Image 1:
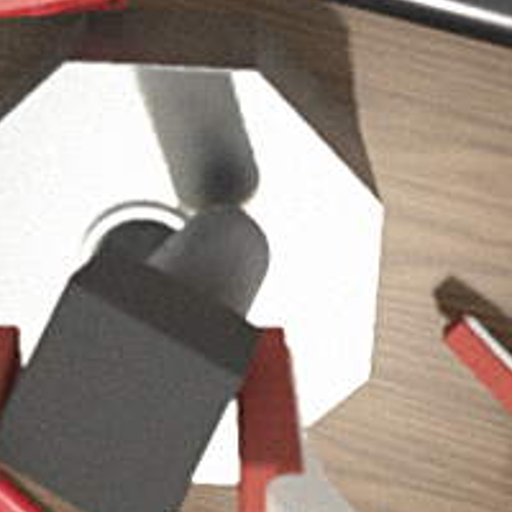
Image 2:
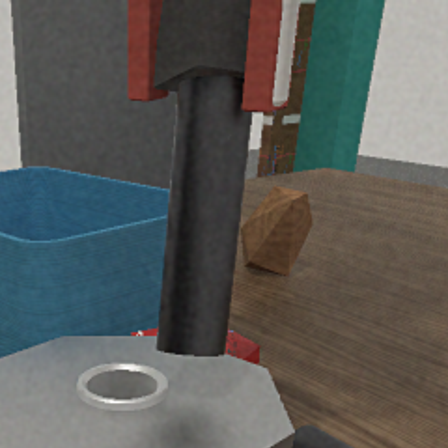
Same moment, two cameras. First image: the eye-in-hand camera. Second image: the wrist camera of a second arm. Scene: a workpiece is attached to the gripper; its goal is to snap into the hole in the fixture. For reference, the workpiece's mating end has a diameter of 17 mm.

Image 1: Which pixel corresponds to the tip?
(224, 254)
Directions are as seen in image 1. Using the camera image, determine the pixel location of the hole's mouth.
(143, 269)
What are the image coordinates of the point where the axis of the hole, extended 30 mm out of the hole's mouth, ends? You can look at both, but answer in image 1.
(125, 359)
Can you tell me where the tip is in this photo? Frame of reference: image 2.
(190, 351)
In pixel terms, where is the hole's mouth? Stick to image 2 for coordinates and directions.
(122, 380)
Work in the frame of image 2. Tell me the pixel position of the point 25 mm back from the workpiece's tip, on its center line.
(200, 246)
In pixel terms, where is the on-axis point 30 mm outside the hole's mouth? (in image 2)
(123, 267)
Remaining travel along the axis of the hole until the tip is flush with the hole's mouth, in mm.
10 mm
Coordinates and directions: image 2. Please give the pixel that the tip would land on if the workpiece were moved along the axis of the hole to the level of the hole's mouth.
(187, 388)
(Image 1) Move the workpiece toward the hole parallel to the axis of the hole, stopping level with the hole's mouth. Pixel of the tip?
(225, 228)
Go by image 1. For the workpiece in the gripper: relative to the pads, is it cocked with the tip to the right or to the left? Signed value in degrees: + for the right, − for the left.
10
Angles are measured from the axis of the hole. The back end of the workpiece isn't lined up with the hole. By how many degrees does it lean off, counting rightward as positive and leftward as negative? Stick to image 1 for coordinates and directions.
-9°
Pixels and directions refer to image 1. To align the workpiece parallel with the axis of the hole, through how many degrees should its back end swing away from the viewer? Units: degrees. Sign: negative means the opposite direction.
13
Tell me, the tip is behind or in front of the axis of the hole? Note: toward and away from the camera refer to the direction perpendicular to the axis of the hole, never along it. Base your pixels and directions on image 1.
In front
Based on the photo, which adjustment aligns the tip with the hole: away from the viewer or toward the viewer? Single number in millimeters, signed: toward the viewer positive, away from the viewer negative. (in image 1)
-10
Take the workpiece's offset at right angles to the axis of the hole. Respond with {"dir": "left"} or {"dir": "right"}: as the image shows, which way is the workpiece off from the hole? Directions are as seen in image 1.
{"dir": "right"}
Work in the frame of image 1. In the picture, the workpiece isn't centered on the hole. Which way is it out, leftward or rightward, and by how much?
Rightward, 14 mm
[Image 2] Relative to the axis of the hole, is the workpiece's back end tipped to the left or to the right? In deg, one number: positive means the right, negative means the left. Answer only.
3
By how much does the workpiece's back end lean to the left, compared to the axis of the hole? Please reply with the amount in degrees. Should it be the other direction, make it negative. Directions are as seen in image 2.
-3
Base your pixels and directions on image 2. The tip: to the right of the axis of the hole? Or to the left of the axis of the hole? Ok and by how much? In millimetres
Right, 17 mm
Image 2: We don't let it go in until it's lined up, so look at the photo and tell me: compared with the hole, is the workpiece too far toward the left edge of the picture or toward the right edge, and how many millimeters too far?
Toward the right edge, 17 mm
